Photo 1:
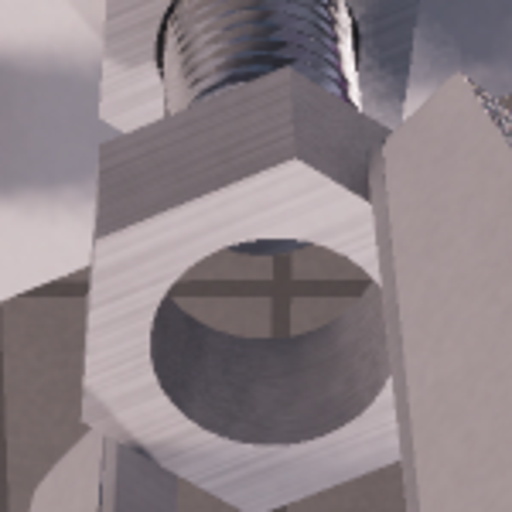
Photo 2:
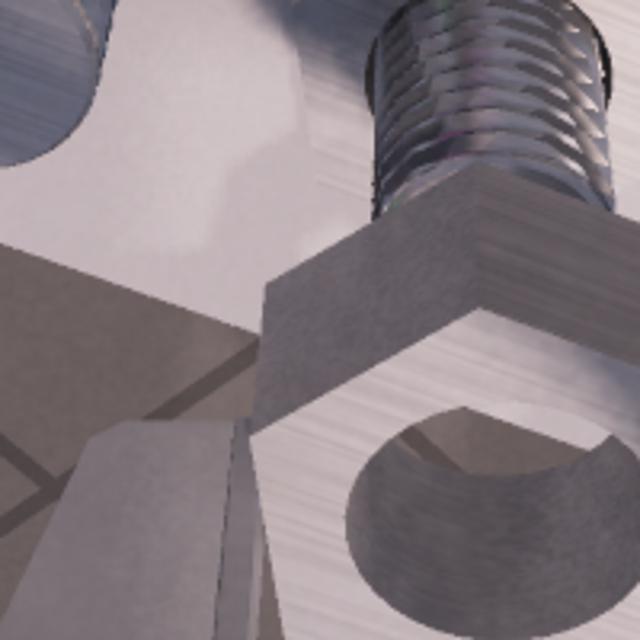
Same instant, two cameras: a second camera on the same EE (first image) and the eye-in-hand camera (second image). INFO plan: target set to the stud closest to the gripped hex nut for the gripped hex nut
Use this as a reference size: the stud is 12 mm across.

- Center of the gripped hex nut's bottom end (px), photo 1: [267, 241]
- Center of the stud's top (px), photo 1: [264, 174]
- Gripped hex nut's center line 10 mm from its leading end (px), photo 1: [273, 342]
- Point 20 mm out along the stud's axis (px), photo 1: [274, 371]
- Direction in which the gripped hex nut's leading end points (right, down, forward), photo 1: [-0.04, -0.46, 0.89]
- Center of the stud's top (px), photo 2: [495, 261]
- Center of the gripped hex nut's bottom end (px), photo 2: [498, 364]
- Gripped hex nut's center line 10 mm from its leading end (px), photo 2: [503, 522]
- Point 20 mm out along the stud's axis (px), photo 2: [506, 567]
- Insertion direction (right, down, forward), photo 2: [0.00, -0.50, 0.86]
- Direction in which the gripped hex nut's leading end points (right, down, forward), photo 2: [0.01, -0.50, 0.87]
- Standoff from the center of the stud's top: 7.4 mm
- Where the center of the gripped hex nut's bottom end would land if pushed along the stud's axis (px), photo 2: [495, 262]
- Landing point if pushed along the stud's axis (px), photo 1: [264, 173]
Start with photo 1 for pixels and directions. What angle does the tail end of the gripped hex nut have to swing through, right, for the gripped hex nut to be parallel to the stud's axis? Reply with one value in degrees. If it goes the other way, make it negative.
0
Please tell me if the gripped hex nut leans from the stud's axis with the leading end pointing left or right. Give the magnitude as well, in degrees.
0°
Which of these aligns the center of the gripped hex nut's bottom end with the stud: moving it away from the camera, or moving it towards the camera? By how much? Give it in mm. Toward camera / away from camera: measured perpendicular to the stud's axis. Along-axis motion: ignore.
0.0 mm
